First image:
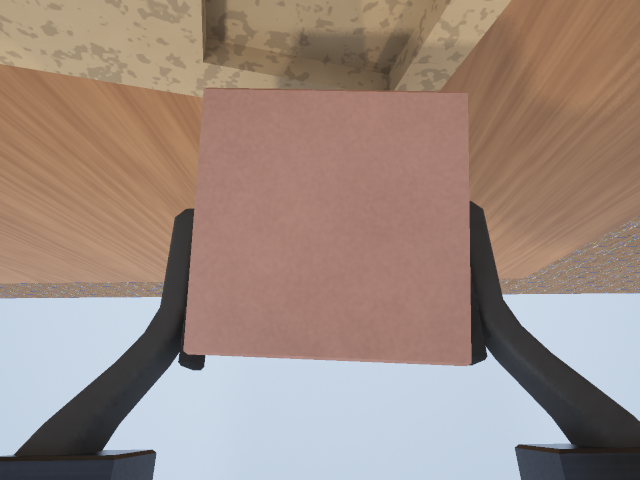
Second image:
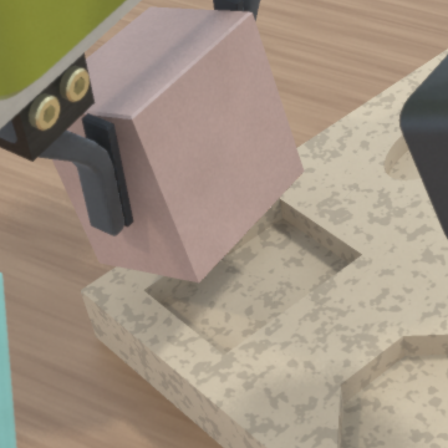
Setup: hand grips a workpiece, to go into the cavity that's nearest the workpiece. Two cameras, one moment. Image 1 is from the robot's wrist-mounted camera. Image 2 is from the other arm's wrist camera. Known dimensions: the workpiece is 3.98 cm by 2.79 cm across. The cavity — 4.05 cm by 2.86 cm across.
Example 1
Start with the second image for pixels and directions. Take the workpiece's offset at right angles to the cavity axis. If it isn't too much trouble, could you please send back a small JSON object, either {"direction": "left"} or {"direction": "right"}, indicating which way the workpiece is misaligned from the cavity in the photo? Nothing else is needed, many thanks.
{"direction": "left"}

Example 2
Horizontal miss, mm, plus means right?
-8.0 mm

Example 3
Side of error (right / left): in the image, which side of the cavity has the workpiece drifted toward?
Left

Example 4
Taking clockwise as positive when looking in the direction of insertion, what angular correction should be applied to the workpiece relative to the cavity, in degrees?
16°

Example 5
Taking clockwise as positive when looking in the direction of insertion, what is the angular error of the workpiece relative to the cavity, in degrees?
-16°

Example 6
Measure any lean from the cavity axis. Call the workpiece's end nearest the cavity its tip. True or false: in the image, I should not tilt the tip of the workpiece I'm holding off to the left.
False

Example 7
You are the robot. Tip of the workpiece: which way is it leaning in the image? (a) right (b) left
a

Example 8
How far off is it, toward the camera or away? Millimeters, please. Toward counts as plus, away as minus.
-3.8 mm

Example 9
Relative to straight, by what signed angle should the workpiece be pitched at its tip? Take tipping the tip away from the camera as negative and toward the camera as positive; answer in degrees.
-10°

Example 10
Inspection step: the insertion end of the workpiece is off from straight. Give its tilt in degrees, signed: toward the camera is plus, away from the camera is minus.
10°

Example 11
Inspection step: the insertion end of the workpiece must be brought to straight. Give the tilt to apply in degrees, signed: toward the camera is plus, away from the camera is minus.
-10°
